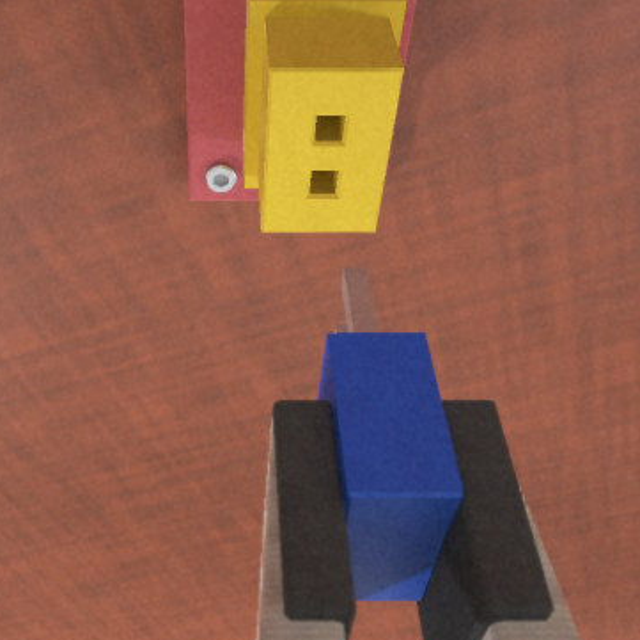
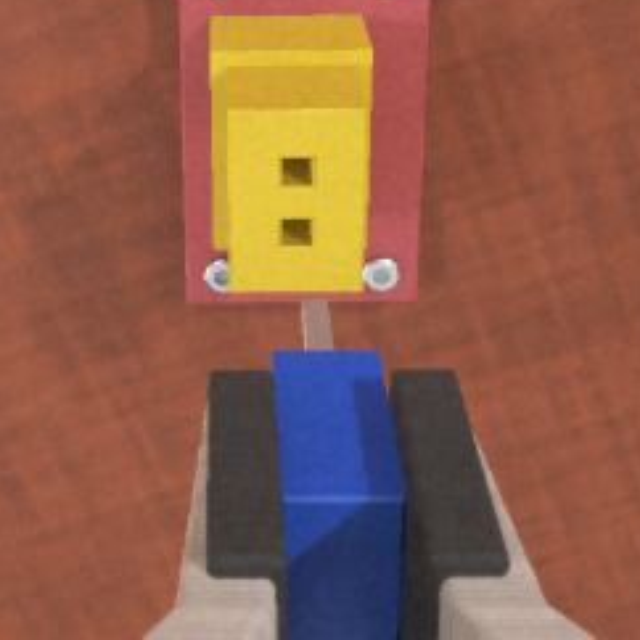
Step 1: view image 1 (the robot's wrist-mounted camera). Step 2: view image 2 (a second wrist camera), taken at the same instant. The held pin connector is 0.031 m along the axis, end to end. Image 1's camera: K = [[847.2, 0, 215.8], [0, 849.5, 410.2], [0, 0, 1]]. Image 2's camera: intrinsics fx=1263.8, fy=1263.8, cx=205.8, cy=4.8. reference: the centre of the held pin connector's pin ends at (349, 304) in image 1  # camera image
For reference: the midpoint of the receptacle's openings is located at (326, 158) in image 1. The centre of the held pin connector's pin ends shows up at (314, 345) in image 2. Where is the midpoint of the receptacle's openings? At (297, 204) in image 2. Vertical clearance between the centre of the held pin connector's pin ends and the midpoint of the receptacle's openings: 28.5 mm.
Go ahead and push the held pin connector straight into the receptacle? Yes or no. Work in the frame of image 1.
Yes. It's lined up and straight, so push it straight in.
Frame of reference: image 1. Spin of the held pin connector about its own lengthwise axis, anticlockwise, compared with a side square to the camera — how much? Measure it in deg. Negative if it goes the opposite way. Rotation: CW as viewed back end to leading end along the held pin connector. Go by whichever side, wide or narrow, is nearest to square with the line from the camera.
-13
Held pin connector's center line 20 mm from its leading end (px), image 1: (372, 448)
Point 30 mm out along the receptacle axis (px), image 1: (350, 313)
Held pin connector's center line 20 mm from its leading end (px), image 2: (329, 487)
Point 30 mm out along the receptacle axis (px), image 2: (315, 354)
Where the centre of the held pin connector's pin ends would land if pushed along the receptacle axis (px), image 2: (297, 204)
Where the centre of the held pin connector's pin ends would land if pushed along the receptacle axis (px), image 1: (326, 158)
